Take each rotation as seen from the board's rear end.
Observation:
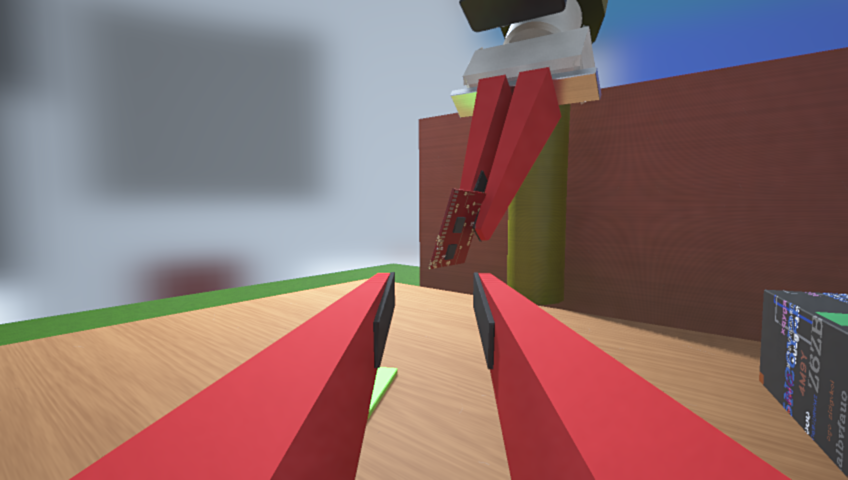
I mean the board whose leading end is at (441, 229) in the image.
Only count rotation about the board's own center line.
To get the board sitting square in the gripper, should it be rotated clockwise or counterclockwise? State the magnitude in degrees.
clockwise, 18°
